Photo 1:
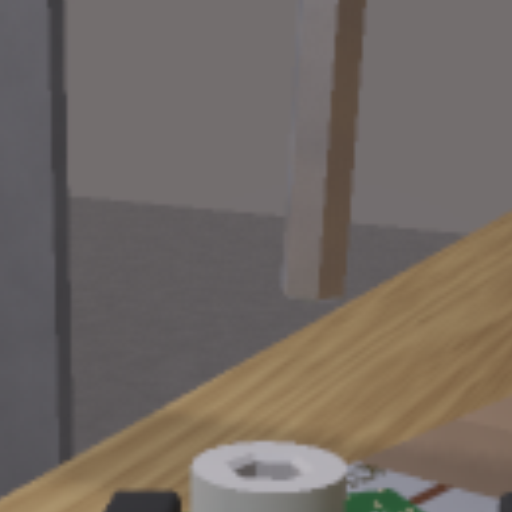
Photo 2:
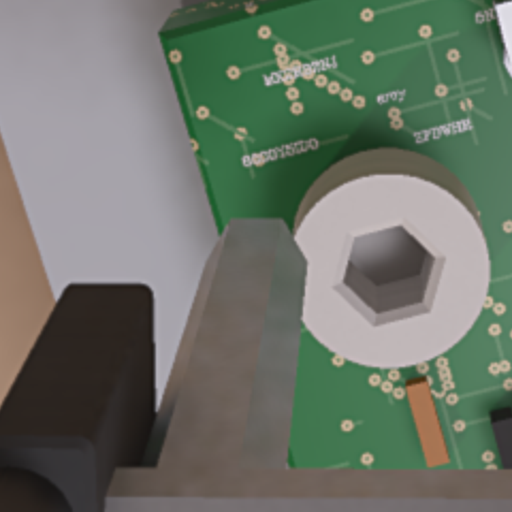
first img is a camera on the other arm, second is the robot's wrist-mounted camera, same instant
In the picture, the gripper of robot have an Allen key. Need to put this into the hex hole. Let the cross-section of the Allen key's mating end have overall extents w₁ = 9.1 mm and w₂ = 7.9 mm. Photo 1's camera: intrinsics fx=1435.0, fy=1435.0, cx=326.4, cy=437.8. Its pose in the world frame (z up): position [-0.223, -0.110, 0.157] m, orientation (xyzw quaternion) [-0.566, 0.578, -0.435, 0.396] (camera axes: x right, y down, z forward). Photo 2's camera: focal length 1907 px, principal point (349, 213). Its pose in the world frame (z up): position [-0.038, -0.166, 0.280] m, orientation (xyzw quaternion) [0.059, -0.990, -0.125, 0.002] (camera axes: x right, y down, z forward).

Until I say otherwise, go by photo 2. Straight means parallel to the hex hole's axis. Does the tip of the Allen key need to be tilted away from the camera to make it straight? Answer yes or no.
no
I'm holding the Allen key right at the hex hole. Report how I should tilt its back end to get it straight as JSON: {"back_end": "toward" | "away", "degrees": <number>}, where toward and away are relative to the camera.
{"back_end": "away", "degrees": 2}
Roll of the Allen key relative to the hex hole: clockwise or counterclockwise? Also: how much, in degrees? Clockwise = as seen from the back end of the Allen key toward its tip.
clockwise, 16°
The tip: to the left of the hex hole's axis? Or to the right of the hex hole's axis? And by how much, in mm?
left, 12.5 mm
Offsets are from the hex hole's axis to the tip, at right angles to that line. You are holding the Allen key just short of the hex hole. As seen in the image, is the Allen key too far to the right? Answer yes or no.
No
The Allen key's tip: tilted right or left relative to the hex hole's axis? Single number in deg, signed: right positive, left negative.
0
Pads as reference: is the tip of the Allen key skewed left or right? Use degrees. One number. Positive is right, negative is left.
0
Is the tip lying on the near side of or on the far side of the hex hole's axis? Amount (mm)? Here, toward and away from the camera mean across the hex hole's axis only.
near side, 5.9 mm
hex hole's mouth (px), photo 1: (269, 465)
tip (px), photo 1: (312, 295)
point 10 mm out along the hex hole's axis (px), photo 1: (271, 392)
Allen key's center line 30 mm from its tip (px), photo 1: (327, 67)
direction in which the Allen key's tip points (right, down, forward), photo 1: [-0.07, 0.95, 0.31]
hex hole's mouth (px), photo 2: (388, 272)
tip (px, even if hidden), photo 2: (257, 260)
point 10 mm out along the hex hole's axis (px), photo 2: (389, 301)
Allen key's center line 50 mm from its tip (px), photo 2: (217, 448)
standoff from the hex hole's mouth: 20.0 mm
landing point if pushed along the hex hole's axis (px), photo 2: (268, 205)
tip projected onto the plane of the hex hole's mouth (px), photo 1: (307, 436)
